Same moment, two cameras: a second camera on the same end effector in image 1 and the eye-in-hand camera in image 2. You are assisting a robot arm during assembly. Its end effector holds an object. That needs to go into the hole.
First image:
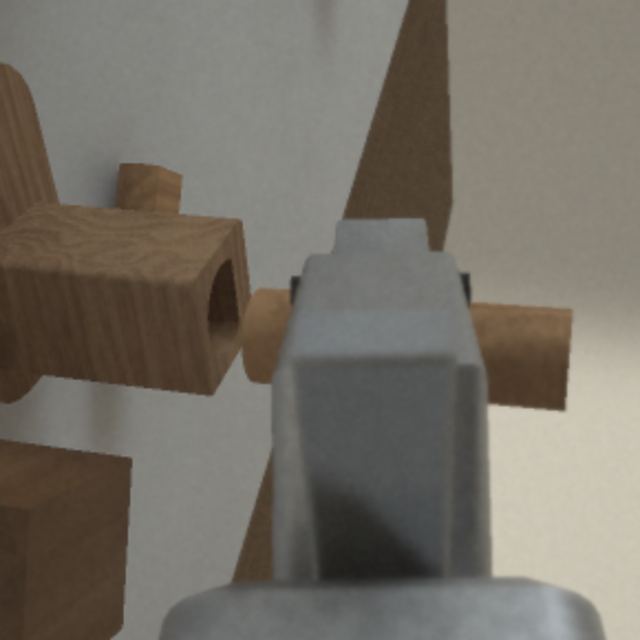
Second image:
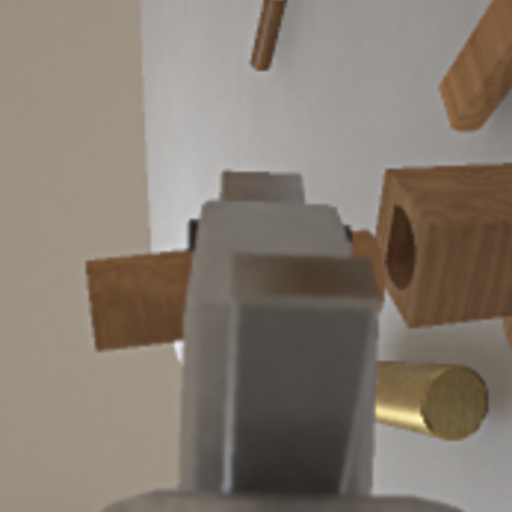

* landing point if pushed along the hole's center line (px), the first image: (211,329)
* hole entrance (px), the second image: (398,247)
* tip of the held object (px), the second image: (369,272)
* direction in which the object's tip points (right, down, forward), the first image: [-0.97, -0.07, 0.21]
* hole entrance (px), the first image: (226,306)
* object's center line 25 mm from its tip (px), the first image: (397,346)
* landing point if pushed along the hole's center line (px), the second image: (412,268)
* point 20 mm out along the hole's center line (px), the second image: (305,255)
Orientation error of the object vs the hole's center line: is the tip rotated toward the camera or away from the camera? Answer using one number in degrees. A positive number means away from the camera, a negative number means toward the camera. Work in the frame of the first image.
+1
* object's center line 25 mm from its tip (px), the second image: (244,288)
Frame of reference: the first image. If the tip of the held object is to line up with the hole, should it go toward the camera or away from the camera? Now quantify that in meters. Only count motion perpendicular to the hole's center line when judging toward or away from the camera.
away, 0.0063 m
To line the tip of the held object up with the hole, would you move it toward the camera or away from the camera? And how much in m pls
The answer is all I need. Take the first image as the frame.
away, 0.0063 m
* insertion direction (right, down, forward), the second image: [0.98, -0.08, 0.20]
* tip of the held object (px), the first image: (259,335)
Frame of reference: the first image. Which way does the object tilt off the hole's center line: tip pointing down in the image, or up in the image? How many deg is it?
down, 2°
